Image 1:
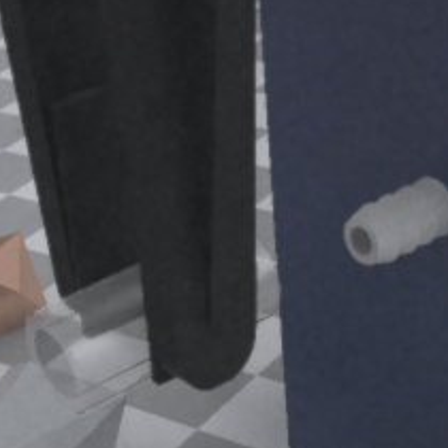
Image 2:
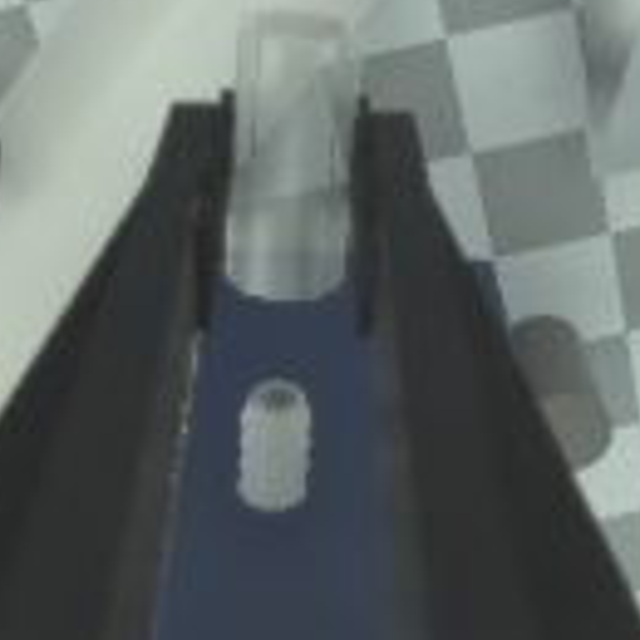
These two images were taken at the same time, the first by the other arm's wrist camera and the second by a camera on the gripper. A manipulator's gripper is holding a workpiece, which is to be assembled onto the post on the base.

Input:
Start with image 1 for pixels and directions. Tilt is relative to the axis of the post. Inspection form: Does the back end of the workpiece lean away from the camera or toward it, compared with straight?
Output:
The back end leans 2° away from the camera.
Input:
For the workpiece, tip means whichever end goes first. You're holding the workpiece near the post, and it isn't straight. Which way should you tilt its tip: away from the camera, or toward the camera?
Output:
away
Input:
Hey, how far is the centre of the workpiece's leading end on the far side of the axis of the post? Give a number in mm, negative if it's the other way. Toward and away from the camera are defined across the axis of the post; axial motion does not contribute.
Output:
-2.2
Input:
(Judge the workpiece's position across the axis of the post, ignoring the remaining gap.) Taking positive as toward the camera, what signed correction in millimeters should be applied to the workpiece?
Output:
-2.2 mm
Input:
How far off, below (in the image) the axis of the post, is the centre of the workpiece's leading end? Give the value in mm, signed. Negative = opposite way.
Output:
-3.0
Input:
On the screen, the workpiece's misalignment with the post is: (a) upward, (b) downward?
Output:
(a) upward
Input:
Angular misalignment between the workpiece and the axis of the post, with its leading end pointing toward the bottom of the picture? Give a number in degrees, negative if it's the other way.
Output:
-1
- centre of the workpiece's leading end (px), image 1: [248, 269]
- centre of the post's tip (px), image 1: [360, 241]
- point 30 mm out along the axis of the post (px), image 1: [190, 322]
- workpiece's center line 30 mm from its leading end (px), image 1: [56, 364]
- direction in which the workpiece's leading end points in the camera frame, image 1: [0.79, -0.43, 0.42]
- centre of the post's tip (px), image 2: [277, 397]
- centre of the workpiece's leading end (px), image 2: [283, 274]
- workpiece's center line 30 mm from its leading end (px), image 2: [301, 26]
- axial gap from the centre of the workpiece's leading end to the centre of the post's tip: 20.0 mm
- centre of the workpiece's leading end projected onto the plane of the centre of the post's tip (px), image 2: [276, 414]
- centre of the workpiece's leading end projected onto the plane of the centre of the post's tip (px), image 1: [360, 217]
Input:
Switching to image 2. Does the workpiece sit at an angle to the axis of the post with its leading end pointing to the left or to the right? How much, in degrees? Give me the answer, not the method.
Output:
left, 1°
